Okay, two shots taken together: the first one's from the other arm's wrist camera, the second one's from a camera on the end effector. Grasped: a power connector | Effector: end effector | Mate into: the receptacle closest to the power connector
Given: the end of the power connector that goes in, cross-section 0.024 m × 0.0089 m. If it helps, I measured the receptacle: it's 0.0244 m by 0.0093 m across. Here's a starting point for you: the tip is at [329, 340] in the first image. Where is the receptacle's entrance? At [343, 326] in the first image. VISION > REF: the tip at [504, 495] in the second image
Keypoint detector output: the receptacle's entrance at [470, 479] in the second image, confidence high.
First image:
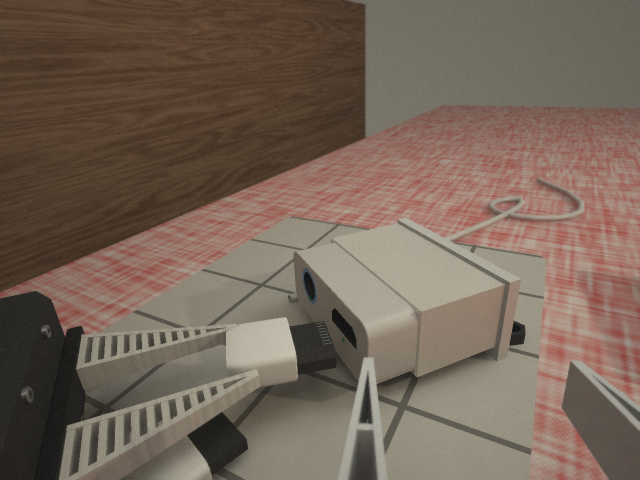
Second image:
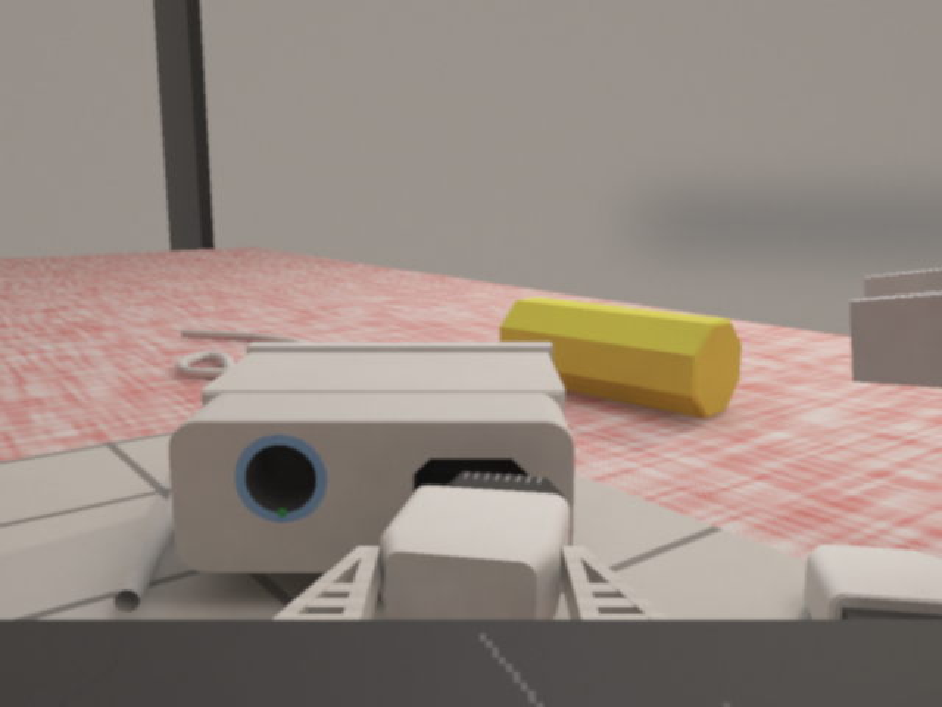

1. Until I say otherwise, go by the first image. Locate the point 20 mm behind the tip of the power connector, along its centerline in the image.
[282, 348]
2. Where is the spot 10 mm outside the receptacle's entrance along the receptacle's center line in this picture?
[323, 332]
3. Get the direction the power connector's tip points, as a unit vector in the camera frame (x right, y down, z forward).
[0.97, -0.11, 0.20]
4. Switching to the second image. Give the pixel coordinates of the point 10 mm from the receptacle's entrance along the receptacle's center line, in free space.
[470, 496]
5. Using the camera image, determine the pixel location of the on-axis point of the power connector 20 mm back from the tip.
[486, 534]
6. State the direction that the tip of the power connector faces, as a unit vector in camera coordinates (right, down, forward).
[0.20, -0.17, 0.96]
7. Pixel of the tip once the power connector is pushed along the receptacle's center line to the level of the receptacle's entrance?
[502, 478]
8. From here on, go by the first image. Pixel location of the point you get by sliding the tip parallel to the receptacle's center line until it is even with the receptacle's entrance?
[350, 333]
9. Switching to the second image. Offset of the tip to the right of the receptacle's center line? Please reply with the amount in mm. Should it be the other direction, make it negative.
7
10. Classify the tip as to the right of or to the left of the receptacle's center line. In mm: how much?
7 mm right
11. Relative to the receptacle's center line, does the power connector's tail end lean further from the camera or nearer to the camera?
Nearer
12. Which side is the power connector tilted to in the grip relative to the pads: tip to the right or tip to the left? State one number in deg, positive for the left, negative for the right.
-11
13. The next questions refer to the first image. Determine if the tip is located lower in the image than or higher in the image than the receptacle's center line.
Lower
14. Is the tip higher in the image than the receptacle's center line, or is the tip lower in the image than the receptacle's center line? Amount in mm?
4 mm lower
